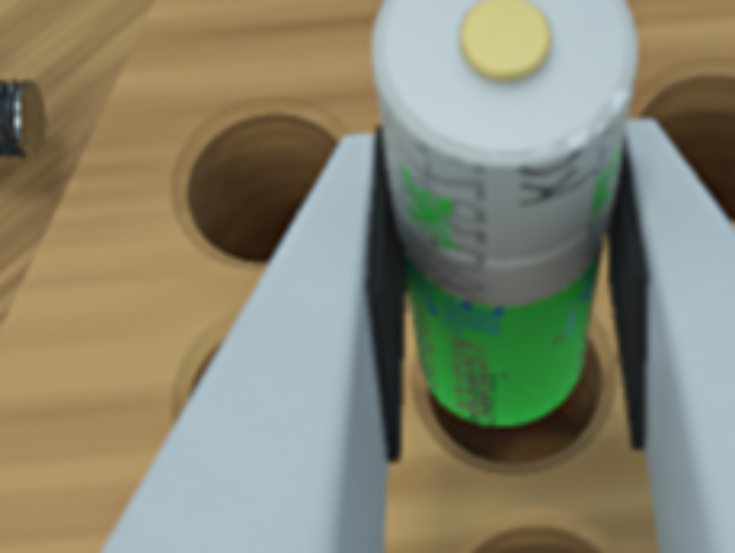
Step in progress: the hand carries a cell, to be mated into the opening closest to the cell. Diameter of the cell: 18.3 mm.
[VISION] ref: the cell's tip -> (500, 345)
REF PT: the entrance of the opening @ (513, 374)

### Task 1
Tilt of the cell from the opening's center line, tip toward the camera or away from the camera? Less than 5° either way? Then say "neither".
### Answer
neither

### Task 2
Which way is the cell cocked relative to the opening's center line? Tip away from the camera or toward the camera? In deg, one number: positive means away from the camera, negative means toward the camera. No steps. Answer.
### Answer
2

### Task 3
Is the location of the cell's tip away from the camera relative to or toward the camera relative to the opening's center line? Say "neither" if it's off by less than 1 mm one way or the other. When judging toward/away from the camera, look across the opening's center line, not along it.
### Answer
neither

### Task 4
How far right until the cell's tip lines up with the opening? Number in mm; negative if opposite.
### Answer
1.2
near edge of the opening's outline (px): (519, 460)
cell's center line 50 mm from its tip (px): (503, 140)
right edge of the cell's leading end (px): (584, 340)
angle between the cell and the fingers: 59°
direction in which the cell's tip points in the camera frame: [0.00, 0.36, 0.93]
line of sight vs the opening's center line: 19°
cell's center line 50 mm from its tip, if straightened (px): (485, 125)
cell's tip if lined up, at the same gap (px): (512, 345)
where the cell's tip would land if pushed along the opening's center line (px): (502, 373)
